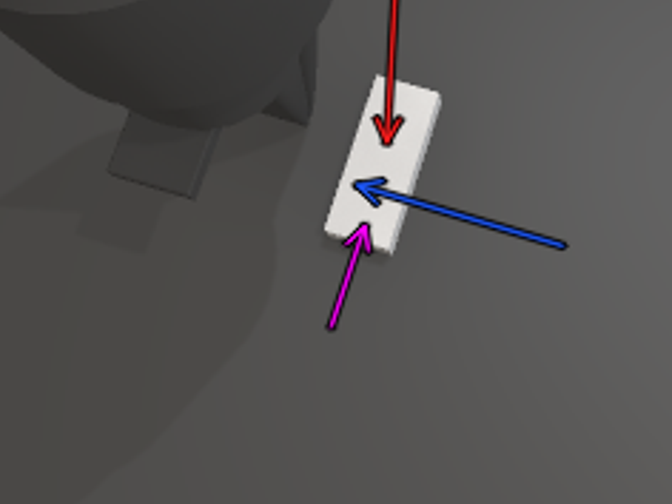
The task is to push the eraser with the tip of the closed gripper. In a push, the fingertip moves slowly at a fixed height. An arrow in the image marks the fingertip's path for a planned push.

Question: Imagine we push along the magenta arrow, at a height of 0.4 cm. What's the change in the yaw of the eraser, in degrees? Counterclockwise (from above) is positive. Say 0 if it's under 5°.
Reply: 0
